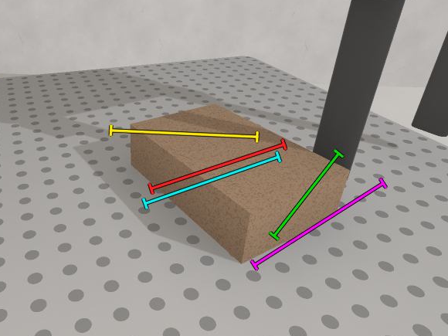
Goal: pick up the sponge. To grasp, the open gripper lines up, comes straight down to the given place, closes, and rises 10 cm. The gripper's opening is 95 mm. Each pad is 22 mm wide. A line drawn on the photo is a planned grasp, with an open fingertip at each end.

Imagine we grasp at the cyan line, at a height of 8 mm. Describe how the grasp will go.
It's held firmly, and lifts cleanly.
